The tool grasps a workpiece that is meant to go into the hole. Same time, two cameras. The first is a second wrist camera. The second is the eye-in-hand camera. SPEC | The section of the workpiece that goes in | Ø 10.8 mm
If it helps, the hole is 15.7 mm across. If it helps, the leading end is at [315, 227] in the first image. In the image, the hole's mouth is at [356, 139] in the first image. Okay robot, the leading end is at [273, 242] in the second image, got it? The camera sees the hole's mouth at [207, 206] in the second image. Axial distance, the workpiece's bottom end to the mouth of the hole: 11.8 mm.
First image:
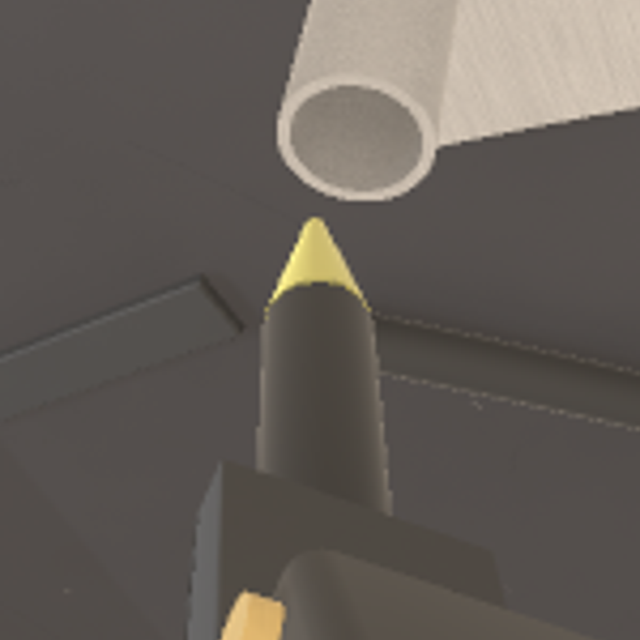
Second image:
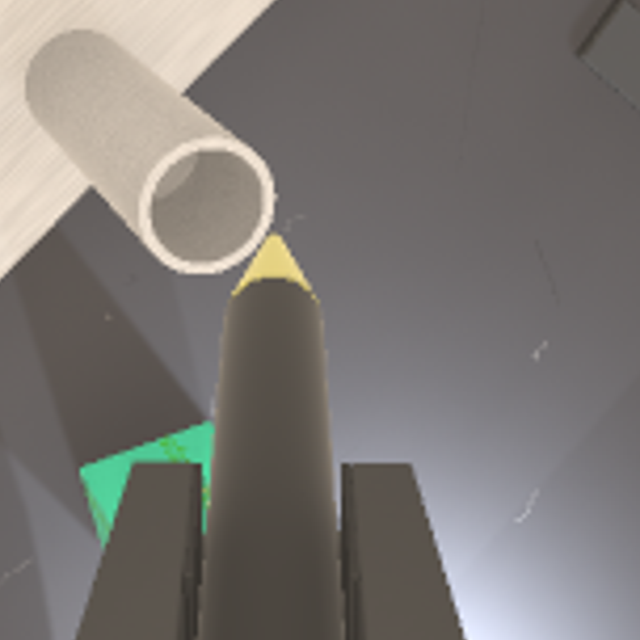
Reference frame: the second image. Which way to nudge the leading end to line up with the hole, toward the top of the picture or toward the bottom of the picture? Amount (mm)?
up, 1.6 mm
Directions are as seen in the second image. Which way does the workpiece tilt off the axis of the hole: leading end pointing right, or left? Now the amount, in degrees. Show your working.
Leading end at [273, 242]
50 mm back along its center line: [272, 405]
If it were straight, that would be at [453, 405]
The difference has a component of 170.0 px left
At about 9.52 px/mm, that's 170.0 / 9.52 = 17.9 mm
Its rear end leans asin(17.9 / 50) = 21° that way, so its leading end points right
=> right, 21°
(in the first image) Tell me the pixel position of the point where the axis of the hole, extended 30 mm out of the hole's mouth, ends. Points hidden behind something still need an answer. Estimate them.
[318, 313]
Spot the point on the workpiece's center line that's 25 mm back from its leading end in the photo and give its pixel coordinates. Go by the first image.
[317, 318]
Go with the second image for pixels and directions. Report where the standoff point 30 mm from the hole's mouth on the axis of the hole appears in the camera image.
[291, 286]
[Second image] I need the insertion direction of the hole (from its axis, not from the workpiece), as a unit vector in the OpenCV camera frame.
[-0.37, -0.32, 0.87]
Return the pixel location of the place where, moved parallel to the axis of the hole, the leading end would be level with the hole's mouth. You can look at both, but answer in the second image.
[242, 213]
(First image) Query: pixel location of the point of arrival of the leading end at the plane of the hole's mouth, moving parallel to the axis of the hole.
[329, 163]
